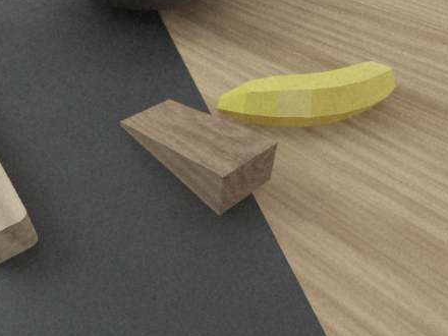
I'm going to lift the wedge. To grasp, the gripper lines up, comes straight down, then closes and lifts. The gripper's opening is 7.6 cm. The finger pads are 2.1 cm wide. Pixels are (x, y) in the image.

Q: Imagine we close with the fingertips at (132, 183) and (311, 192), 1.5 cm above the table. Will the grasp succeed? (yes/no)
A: no
